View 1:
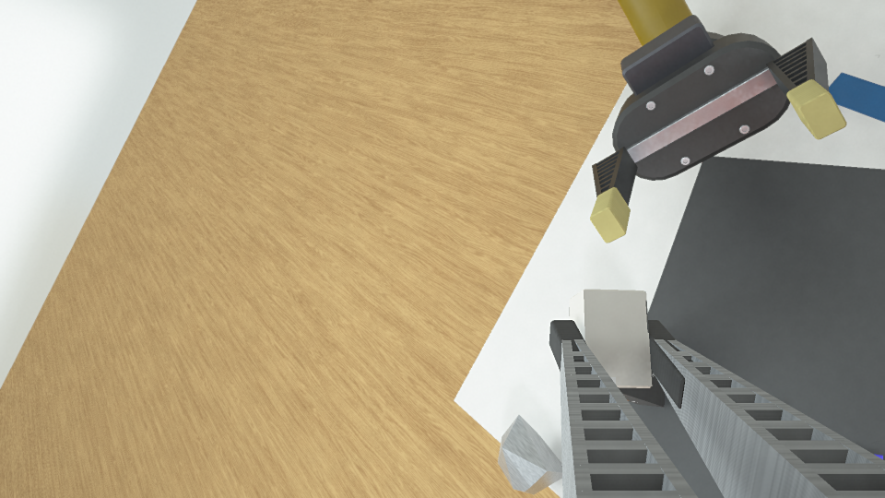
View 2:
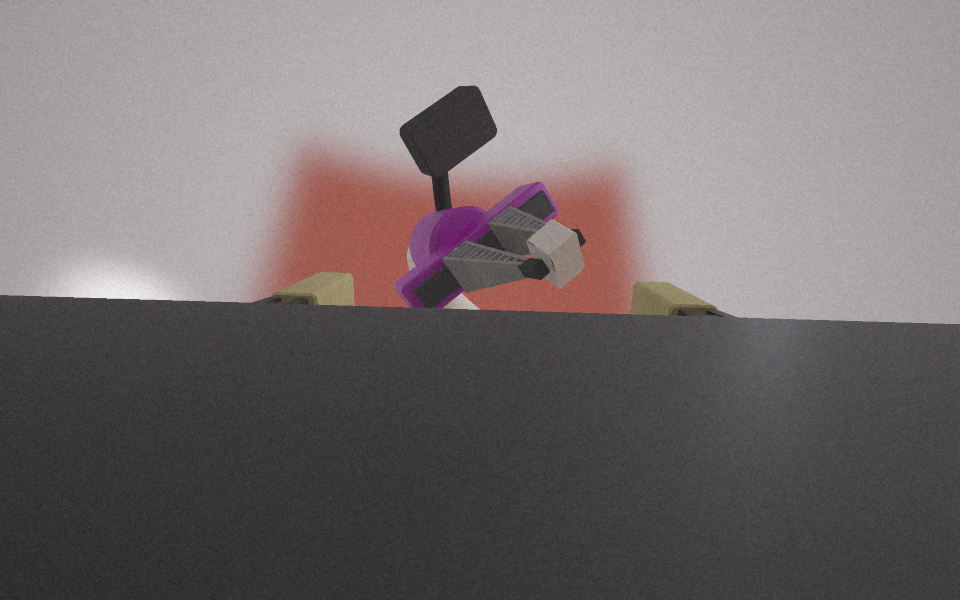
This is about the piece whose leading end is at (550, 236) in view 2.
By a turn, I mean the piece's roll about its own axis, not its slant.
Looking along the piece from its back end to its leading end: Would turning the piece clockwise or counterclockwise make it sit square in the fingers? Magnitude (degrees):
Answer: 1 deg counterclockwise
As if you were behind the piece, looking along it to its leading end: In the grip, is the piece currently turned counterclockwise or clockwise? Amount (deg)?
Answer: 1 deg clockwise
